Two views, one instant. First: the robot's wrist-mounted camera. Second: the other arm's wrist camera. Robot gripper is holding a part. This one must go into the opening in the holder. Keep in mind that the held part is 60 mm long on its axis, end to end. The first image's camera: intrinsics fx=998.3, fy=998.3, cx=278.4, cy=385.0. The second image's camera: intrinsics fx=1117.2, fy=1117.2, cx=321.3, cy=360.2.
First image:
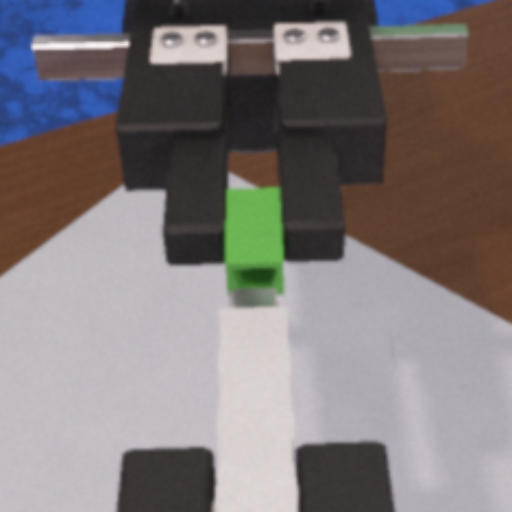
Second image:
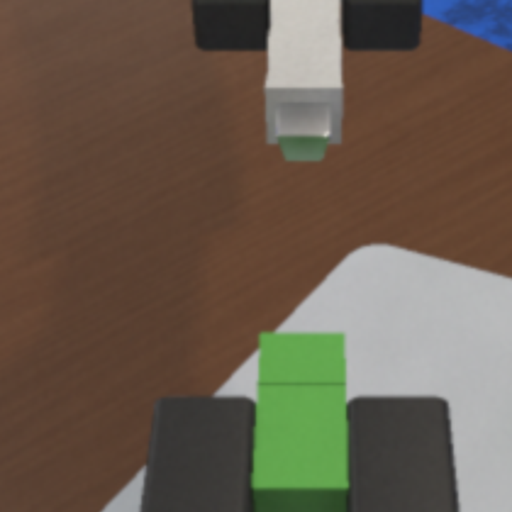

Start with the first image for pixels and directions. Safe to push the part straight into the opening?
Not yet. Move the part 15 mm to the far side. Then push it straight in.
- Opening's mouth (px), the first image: (255, 279)
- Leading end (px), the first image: (253, 298)
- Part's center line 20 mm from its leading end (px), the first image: (255, 389)
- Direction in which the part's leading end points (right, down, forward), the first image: [-0.03, -0.71, 0.70]
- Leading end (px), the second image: (303, 148)
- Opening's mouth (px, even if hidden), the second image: (303, 354)
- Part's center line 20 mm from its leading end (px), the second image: (304, 65)
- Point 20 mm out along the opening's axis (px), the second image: (304, 250)
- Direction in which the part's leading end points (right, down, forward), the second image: [0.00, 0.73, -0.68]
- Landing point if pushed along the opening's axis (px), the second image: (301, 266)
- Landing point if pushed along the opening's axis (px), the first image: (252, 212)
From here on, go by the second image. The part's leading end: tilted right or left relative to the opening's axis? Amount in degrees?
0 degrees
